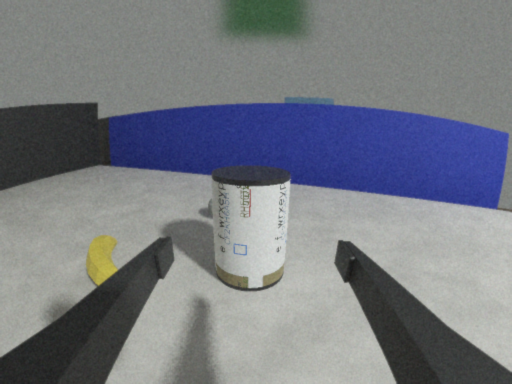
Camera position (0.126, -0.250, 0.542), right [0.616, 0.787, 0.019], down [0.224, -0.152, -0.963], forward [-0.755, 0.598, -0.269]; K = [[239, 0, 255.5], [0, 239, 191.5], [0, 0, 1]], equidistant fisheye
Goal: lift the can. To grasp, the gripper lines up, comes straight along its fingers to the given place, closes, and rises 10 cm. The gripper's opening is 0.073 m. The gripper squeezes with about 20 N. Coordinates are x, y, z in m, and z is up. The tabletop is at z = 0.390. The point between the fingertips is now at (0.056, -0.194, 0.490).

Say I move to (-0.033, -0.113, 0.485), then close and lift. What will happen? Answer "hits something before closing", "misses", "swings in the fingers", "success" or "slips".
hits something before closing
